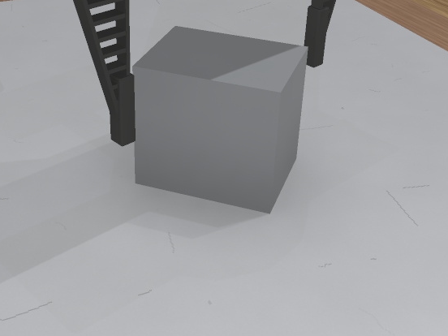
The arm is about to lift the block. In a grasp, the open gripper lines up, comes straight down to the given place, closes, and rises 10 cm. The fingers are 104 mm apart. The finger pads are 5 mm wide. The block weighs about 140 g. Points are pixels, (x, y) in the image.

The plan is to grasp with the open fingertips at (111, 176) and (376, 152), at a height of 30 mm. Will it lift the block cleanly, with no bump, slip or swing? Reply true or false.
false
